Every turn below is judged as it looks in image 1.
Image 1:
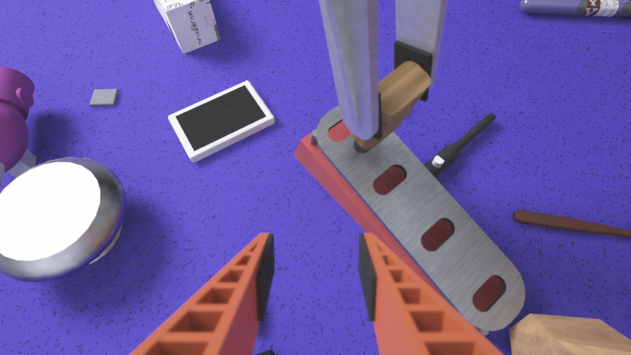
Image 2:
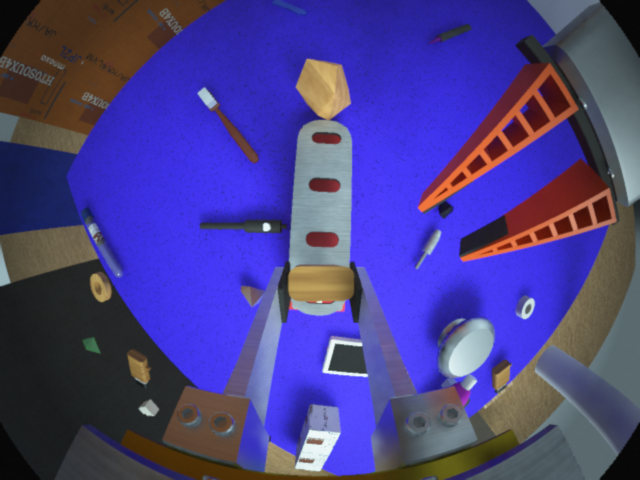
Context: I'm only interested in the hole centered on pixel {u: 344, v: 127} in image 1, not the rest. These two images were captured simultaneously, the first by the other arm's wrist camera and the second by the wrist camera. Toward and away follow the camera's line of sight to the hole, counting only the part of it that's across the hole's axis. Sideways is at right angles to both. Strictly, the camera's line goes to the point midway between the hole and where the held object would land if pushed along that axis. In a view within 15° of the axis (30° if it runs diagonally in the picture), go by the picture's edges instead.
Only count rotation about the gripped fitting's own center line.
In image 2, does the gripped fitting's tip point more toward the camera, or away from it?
Away
